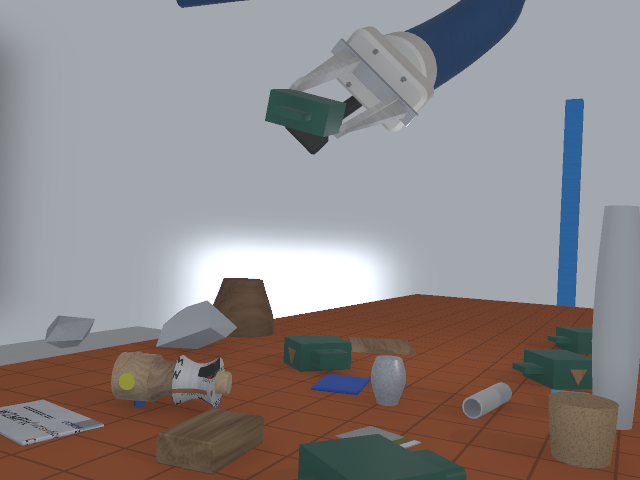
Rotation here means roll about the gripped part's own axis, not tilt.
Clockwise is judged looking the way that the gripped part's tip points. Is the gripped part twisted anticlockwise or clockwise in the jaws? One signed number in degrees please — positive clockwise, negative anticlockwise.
30
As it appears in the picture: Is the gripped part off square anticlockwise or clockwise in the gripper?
anticlockwise
